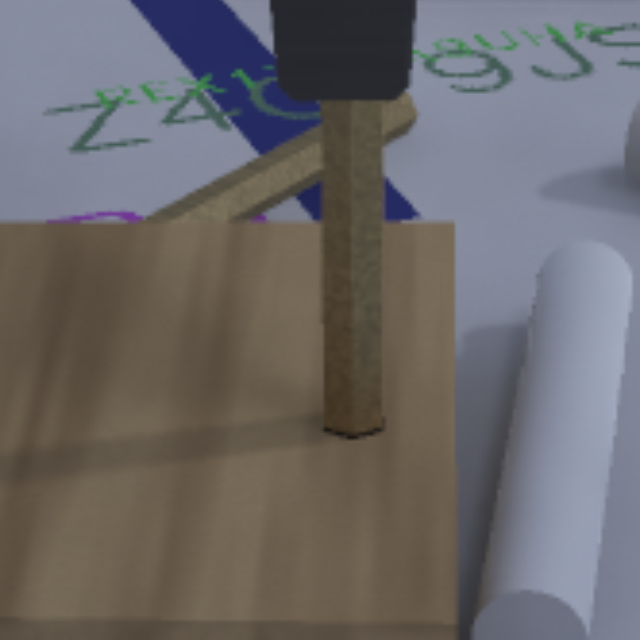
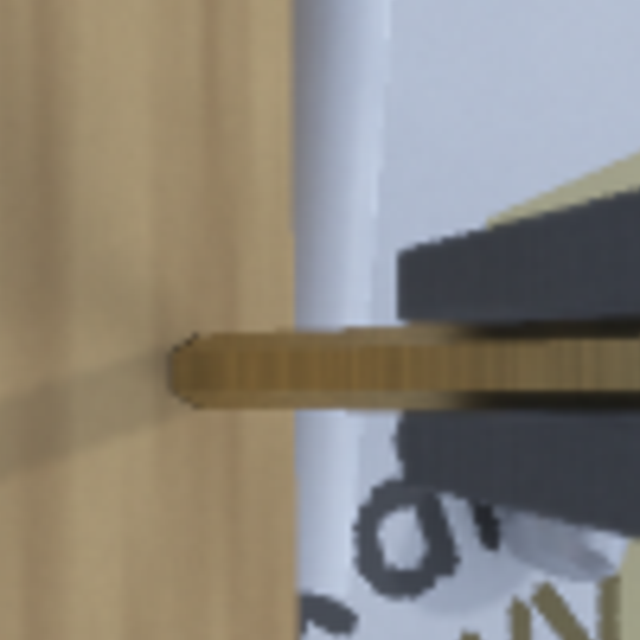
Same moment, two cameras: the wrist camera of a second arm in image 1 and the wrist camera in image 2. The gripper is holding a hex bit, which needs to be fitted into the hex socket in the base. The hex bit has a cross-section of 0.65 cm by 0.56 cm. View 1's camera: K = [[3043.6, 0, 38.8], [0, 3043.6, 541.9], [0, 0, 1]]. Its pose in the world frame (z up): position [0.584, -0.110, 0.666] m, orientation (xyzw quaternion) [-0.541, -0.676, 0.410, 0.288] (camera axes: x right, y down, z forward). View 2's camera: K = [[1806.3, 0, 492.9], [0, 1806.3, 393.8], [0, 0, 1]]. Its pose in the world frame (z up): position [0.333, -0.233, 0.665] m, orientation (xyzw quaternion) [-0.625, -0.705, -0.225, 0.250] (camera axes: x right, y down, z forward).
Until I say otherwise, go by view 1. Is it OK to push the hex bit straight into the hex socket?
Yes. It's lined up and straight, so guide it straight in.
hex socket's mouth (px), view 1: (353,423)
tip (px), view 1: (353,422)
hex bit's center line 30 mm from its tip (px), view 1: (352,137)
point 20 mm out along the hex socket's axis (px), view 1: (352,237)
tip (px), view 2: (199,372)
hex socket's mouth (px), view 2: (198,371)
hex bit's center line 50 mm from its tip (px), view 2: (581,365)
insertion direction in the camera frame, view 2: [-0.63, 0.00, 0.77]
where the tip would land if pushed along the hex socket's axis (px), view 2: (198,372)
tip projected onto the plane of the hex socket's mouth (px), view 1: (353,424)
